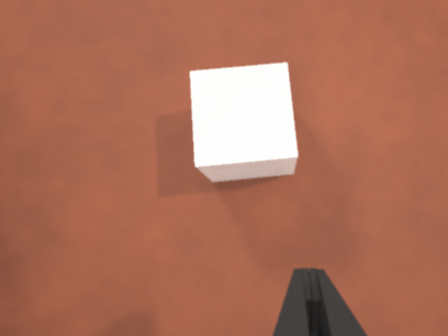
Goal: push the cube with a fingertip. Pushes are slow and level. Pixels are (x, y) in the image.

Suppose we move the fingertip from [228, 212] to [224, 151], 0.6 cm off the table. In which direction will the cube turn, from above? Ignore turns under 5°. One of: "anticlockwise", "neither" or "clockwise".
clockwise

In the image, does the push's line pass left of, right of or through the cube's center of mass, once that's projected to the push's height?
Left of it

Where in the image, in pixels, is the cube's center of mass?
[246, 127]
